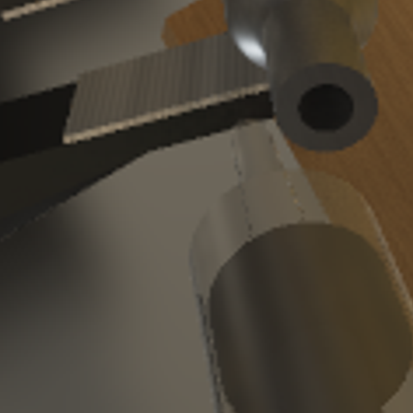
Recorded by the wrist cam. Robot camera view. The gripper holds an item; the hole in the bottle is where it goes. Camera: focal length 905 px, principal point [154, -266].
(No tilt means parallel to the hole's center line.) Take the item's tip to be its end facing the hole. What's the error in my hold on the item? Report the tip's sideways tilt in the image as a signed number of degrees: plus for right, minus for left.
-7°
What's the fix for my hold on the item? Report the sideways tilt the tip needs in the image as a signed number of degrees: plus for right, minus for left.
7°
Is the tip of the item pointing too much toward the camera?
Yes
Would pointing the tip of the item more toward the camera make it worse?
Yes
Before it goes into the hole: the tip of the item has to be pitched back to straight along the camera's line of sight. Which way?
Away from the lens
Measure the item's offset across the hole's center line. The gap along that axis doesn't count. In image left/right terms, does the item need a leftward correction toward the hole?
No
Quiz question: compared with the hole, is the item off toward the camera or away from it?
Away from it
